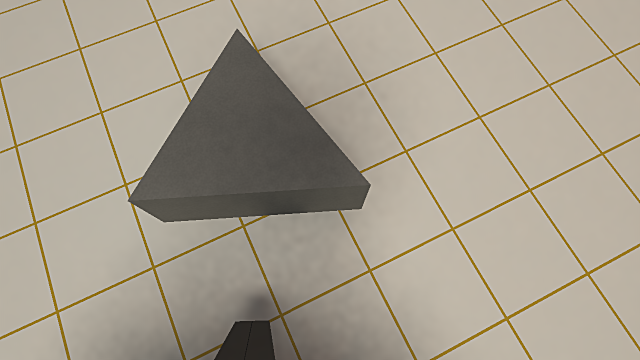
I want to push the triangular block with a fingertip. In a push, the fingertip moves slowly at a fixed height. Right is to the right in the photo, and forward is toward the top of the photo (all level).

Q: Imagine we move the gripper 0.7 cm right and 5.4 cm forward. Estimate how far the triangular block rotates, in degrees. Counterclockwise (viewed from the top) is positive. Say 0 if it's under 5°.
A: 12

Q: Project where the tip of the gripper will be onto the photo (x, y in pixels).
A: (283, 168)

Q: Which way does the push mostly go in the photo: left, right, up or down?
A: up

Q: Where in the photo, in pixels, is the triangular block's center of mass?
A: (252, 150)
